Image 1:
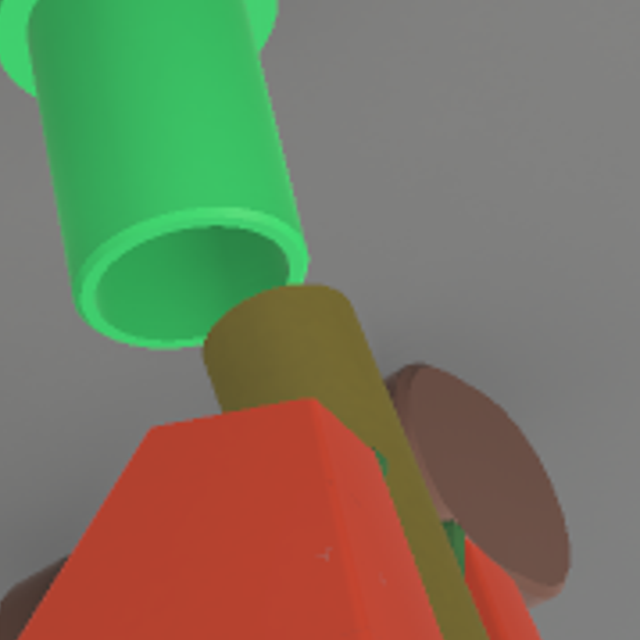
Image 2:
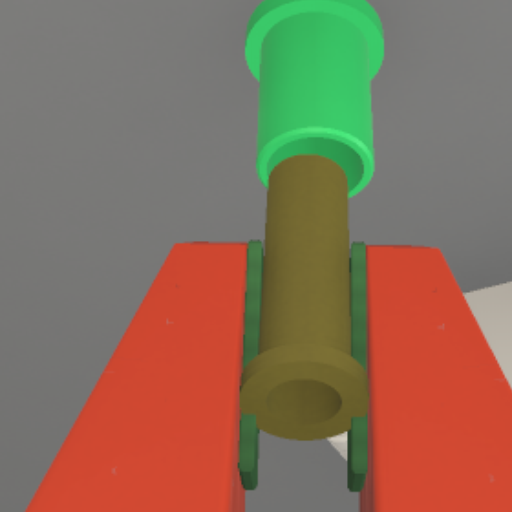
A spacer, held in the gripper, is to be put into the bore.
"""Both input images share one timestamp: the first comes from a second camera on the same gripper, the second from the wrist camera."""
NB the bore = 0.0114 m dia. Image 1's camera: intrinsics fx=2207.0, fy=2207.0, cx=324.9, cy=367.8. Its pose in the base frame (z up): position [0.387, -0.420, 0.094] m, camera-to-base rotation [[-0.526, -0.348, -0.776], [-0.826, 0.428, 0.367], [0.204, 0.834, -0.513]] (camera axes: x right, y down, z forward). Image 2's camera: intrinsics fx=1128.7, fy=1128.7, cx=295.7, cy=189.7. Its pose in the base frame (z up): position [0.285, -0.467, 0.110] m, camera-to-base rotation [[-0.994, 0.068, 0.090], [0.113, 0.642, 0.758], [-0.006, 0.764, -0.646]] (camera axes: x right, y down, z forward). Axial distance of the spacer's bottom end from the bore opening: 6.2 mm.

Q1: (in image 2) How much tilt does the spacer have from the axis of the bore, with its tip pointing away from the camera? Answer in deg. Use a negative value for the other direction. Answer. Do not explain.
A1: 7.0

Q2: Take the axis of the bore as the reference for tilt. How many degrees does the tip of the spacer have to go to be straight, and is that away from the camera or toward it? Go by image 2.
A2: 7.0°, toward the camera

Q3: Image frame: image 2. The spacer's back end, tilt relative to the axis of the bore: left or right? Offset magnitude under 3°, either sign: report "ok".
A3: ok

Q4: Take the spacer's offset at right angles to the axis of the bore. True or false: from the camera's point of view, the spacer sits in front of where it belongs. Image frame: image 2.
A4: True

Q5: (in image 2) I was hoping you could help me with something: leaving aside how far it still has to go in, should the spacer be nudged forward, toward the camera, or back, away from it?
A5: back

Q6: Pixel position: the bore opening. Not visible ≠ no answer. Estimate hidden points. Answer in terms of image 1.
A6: [192, 285]

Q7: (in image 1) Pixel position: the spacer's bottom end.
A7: [278, 335]

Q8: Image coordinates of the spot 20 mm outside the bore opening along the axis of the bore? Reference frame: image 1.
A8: [258, 591]

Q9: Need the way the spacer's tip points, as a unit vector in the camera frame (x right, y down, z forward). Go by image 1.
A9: [-0.30, -0.78, 0.55]

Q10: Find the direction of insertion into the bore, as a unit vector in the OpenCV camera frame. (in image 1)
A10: [-0.20, -0.83, 0.51]

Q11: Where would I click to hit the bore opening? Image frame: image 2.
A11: [315, 170]

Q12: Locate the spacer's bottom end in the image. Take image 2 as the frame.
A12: [307, 184]

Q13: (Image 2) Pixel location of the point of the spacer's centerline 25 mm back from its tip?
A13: [304, 363]

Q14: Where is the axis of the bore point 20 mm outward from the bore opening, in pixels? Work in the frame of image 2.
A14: [316, 312]

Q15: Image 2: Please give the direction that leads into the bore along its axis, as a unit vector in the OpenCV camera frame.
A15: [0.01, -0.76, 0.65]

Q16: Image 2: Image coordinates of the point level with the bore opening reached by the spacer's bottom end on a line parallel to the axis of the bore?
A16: [307, 142]

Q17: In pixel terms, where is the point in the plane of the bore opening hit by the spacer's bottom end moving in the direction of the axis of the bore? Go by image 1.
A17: [257, 245]
